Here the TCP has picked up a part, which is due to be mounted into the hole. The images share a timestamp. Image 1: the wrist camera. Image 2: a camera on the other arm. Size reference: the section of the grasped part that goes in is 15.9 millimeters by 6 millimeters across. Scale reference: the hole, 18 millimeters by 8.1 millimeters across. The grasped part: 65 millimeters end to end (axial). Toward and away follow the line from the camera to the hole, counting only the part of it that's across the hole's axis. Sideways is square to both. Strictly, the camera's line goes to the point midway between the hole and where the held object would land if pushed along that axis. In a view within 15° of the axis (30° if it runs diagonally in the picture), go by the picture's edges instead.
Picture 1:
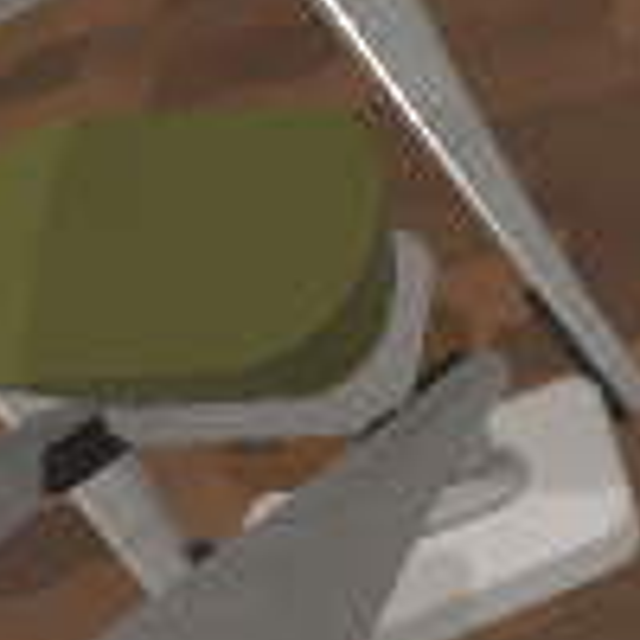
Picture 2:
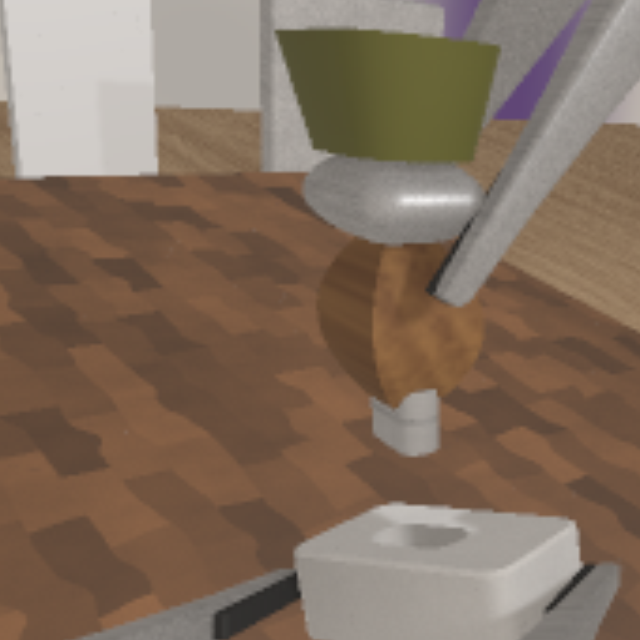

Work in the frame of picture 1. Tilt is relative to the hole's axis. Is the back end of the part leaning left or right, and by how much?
Left, 8°
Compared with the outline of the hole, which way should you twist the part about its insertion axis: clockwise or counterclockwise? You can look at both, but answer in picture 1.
Twist it counterclockwise.
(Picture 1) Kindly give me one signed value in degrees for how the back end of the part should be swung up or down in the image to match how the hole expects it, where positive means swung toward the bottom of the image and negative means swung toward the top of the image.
-3°
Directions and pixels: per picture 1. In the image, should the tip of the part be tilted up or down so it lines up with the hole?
down
